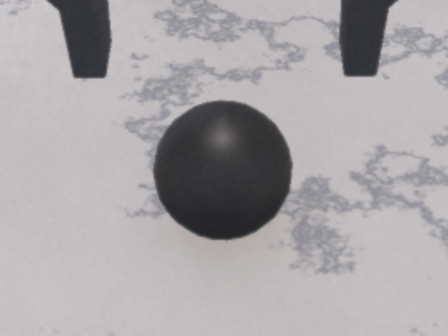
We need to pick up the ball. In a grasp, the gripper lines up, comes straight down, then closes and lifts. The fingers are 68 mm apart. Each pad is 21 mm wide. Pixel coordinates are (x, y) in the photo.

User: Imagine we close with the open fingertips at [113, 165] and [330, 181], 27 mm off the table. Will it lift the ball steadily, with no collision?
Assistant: Yes.
